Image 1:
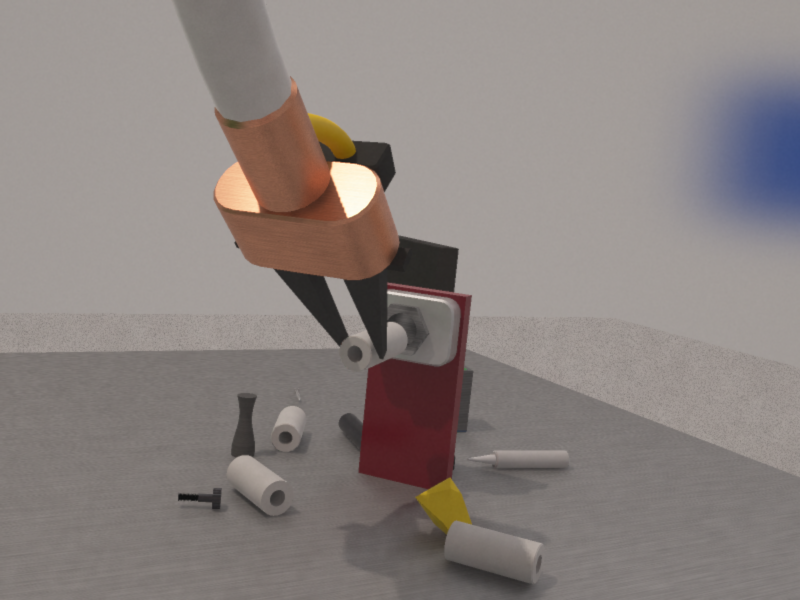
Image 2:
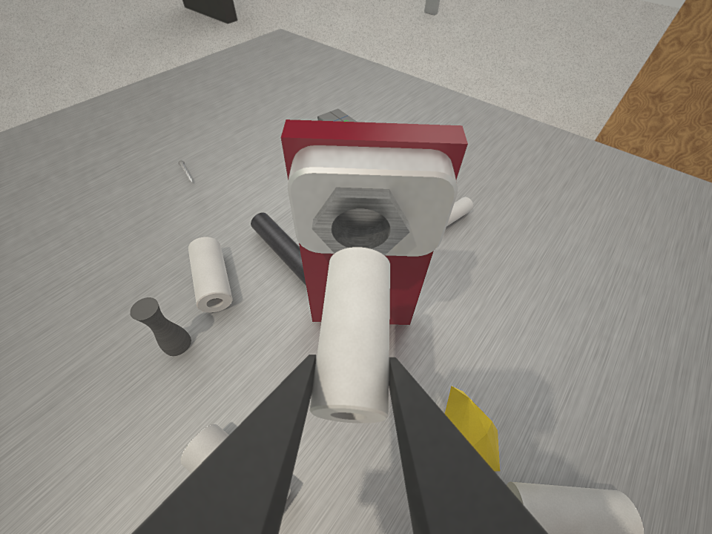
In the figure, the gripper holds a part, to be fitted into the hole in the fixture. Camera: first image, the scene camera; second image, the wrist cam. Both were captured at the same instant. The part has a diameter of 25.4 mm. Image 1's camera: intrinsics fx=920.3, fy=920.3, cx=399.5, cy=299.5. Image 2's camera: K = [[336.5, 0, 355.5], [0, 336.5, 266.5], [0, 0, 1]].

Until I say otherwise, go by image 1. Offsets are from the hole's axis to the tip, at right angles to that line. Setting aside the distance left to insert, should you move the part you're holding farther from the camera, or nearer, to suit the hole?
Nearer

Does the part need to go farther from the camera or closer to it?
Closer to the camera, by 2 mm.

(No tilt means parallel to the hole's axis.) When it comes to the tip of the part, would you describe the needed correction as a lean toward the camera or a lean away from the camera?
Away

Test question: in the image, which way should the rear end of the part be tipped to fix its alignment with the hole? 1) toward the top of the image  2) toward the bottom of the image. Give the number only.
1

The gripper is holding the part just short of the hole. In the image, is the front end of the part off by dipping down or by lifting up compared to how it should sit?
up

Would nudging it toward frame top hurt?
No

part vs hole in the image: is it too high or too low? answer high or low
low
